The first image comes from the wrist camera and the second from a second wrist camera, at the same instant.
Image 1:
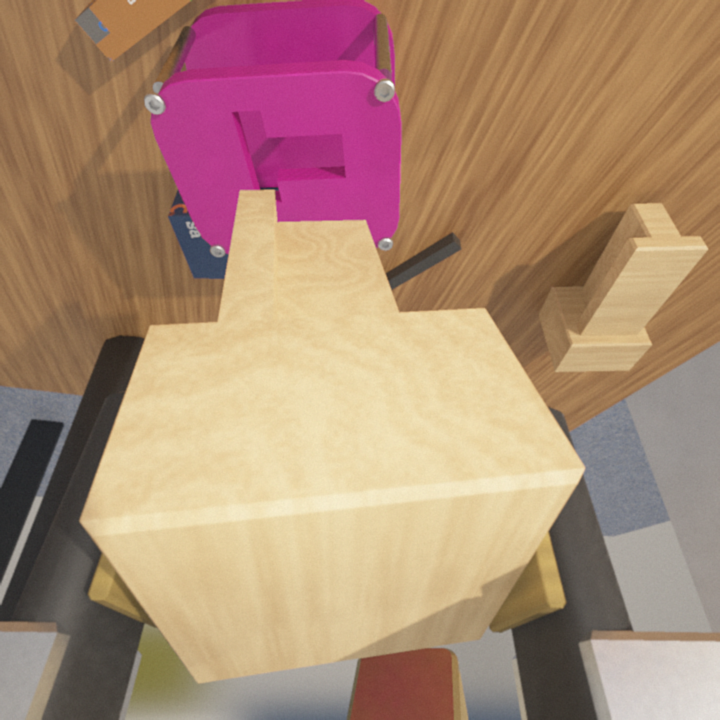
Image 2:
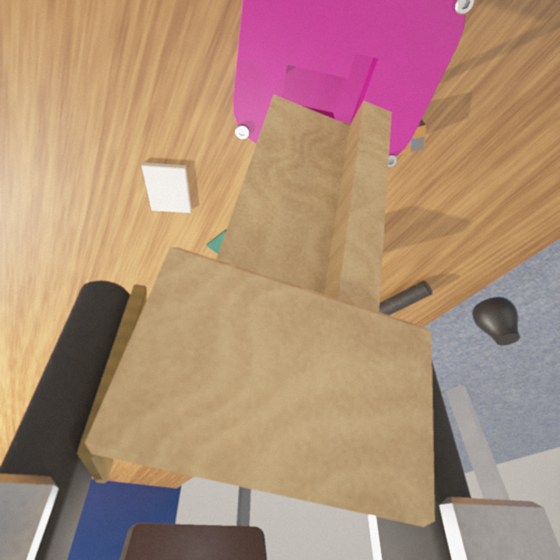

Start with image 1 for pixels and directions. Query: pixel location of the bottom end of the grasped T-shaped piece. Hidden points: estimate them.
(307, 246)

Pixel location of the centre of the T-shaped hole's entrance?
(294, 159)

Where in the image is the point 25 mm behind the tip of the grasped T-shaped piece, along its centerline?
(312, 291)

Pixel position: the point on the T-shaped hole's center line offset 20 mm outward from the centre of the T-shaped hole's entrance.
(289, 196)

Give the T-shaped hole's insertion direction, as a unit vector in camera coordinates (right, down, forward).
[0.00, -0.84, 0.55]

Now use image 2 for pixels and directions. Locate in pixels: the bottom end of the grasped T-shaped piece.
(316, 134)

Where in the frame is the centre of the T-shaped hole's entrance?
(323, 95)

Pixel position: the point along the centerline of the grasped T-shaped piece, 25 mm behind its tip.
(304, 190)

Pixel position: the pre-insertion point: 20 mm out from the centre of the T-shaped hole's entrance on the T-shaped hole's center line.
(328, 115)

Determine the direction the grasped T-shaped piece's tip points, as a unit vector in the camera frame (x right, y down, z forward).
[0.20, -0.85, 0.48]

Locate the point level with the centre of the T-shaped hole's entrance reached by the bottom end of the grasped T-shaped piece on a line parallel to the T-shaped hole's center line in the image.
(308, 88)

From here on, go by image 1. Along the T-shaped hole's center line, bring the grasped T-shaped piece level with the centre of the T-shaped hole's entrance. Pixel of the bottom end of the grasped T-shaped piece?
(314, 162)

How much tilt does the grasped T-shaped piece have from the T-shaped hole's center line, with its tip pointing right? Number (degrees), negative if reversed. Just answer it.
-5

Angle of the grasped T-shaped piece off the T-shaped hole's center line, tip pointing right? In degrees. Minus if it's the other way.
-5

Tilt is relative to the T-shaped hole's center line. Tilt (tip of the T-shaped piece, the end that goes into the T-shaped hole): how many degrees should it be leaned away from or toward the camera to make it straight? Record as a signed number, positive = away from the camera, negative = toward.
-17°

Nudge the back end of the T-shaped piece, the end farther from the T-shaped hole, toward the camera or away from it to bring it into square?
Away from it

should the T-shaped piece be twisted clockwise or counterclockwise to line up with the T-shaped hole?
counterclockwise

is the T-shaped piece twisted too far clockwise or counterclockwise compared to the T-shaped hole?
clockwise

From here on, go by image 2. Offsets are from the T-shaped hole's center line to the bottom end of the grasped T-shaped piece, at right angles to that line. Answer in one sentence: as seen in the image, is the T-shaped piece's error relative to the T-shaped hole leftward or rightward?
Its error is leftward.

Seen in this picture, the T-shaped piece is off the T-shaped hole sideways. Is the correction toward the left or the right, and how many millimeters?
Toward the right, 5 mm
